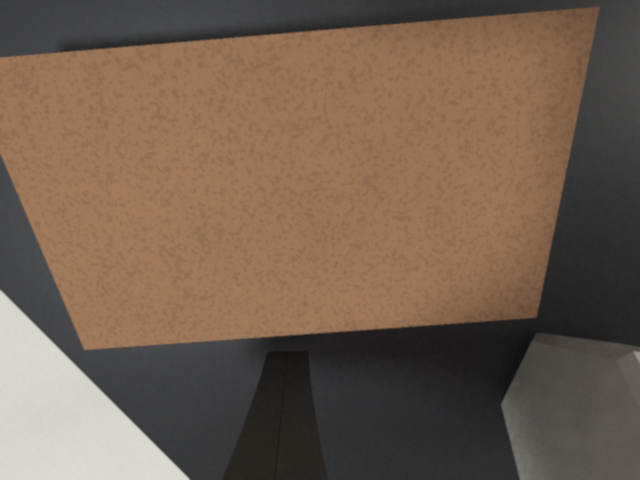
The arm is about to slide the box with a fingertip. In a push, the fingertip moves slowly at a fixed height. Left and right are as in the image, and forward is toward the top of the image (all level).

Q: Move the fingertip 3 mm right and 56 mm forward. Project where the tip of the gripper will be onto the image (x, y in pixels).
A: (293, 198)

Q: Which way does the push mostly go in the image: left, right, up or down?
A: up

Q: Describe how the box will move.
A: It slides along with almost no turn.

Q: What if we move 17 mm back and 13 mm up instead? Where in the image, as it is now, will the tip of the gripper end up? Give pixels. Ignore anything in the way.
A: (287, 424)

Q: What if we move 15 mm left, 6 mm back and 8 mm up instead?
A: (242, 388)
